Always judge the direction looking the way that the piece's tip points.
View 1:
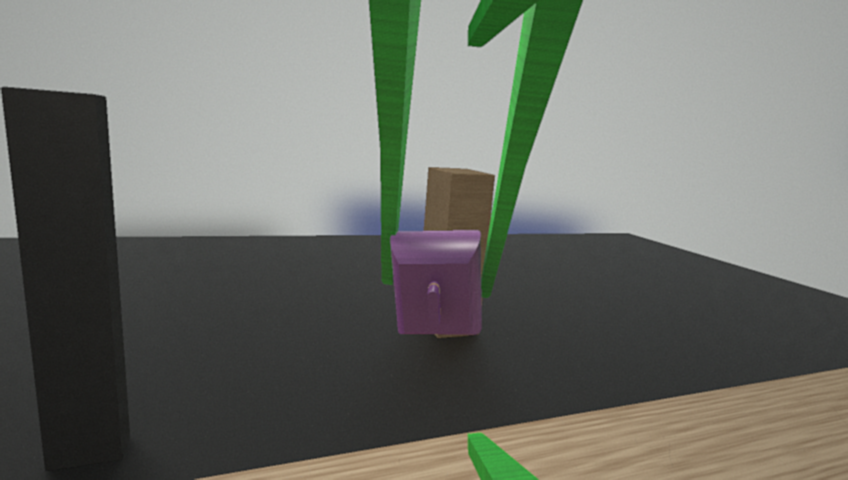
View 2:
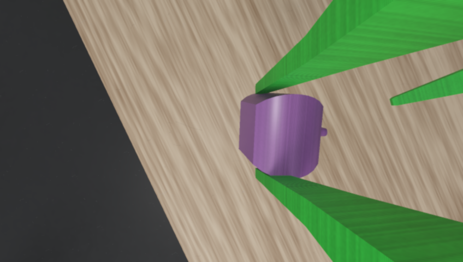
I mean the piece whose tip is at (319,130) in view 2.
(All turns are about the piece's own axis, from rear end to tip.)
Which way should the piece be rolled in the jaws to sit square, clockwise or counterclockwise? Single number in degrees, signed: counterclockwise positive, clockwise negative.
9
